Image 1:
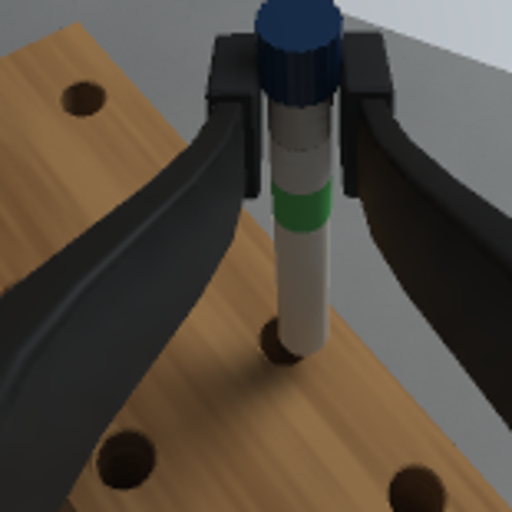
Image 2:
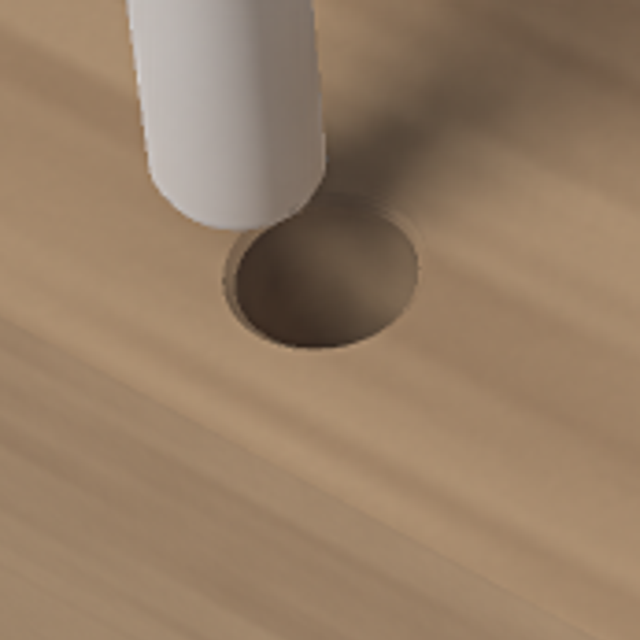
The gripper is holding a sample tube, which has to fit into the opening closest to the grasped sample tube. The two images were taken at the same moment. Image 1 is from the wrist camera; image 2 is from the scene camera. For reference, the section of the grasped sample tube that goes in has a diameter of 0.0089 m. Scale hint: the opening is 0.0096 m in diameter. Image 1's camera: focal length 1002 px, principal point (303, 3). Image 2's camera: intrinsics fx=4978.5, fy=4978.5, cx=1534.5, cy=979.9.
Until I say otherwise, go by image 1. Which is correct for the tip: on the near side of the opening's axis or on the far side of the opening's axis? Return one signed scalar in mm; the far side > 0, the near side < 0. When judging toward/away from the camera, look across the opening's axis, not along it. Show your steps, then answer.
Image 1: tip at (303, 335), opening at (285, 339)
Image 2: tip at (239, 170), opening at (325, 270)
Let g be the gap along the axis, d the offset away from image 1's camera, and s the offset to the right in image 1
s ≈ 3.2 mm
In image 1 it looks 1.4 mm out along the axis: 0.45 g + 0.89 d - 0.02 s = 1.4
In image 2 it looks 6.0 mm out along the axis: 0.66 g - 0.73 d + 0.17 s = 6.0
Solving: g = 6.5 mm, d = -1.6 mm
=> -1.6
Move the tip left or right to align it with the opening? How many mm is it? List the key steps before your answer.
Tip at (303, 335), opening at (285, 339)
Gap along the axis ≈ 6.5 mm
Pushed straight in, it lands at (299, 351)
Its miss has a component of 17.2 px right
Scale that way ≈ 5.39 px/mm
Offset = 17.2 / 5.39 = 3.2 mm
=> 3.2 mm left
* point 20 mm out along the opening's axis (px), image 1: (296, 285)
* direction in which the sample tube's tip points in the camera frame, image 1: [0.01, 0.72, 0.69]
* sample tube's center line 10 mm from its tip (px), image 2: (224, 38)
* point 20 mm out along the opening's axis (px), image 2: (248, 9)
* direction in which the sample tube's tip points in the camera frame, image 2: [-0.14, 0.52, 0.84]
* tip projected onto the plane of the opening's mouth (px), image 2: (264, 252)
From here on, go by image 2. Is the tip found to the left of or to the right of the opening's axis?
left
